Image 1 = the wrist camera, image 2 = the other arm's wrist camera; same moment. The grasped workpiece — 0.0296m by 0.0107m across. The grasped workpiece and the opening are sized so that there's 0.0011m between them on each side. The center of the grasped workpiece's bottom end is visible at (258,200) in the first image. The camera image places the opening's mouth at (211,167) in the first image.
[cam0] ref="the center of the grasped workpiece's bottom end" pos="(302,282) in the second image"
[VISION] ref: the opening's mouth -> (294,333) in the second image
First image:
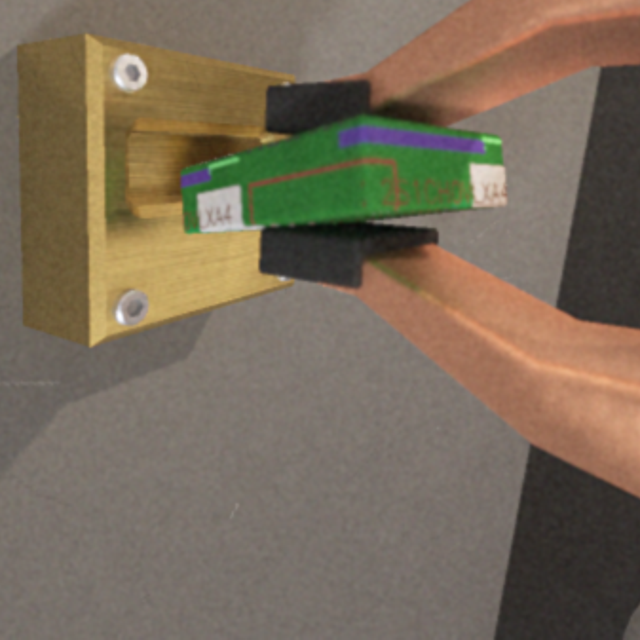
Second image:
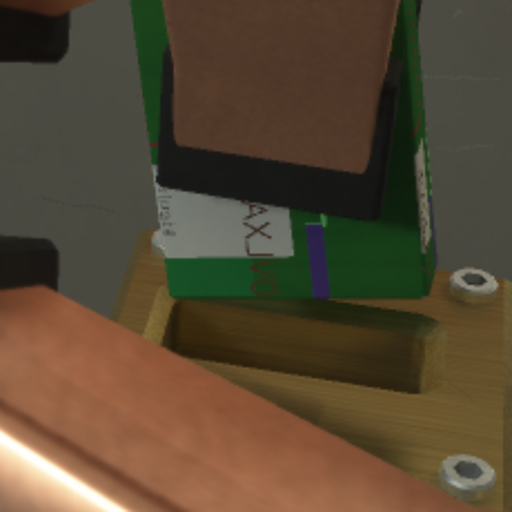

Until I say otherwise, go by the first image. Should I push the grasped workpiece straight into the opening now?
Not yet. Tilt the grasped workpiece's rear end 9° down in the image and 12° farther from the camera, pivoting on its leading end. Roll it 3° counterclockwise, as seen from its rear end. Shift the grasped workpiece 5.7 mm up in the image and 1.0 mm closer to the camera. Then guide it straight in.
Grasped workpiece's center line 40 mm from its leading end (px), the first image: (434,168)
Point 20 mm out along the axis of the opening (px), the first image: (293,169)
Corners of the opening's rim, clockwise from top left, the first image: (135,129), (268,136), (268,196), (136,207)
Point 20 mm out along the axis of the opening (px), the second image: (309,195)
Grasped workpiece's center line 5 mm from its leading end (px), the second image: (298,243)
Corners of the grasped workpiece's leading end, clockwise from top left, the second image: (192,267), (433,265), (425,299), (173,299)
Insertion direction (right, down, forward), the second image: [0.03, 0.87, 0.49]
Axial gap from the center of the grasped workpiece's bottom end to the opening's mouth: 11.5 mm
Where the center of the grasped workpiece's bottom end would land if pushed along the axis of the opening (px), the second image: (293,361)
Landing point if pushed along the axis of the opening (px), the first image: (213,197)
